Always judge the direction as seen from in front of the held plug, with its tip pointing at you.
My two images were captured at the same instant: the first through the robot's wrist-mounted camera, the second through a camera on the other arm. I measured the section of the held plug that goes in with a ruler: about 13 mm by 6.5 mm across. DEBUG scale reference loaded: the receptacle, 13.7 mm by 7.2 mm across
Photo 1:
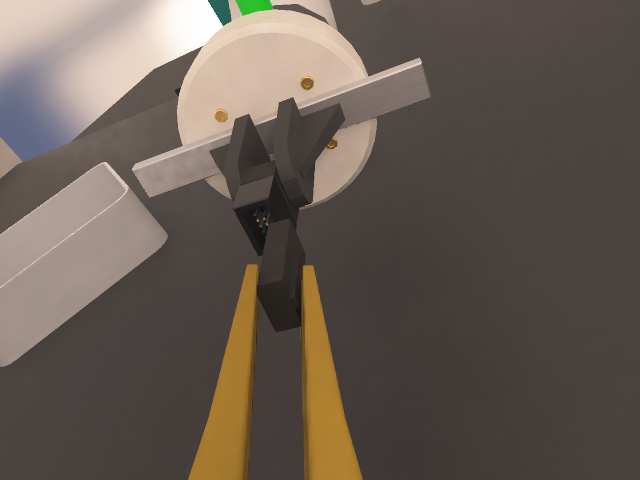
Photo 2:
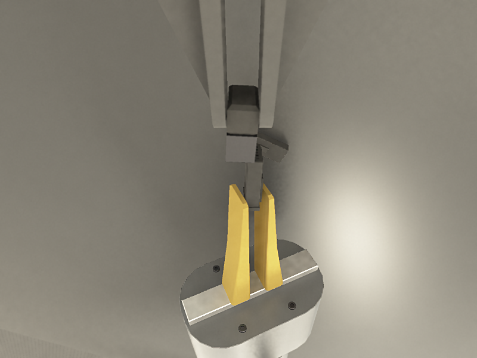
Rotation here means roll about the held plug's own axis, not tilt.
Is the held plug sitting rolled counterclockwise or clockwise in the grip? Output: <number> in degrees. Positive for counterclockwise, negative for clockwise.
-22

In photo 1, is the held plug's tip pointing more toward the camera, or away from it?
Away

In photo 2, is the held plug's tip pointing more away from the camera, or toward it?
Toward
